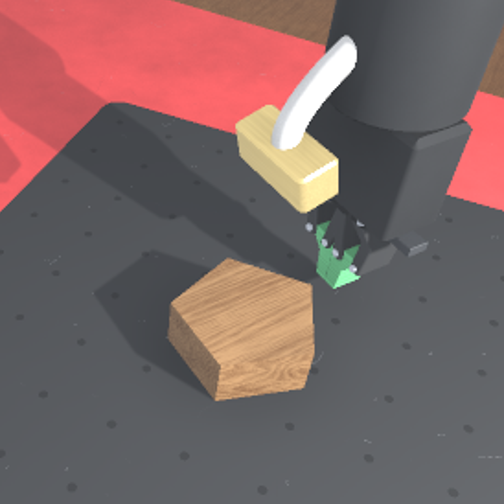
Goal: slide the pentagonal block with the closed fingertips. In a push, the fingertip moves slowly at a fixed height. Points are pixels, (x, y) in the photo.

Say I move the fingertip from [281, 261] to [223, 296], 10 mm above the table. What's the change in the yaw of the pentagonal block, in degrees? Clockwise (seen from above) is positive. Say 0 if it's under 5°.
-21

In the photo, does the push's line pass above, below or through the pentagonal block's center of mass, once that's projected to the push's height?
Above it

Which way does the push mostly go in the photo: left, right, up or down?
left
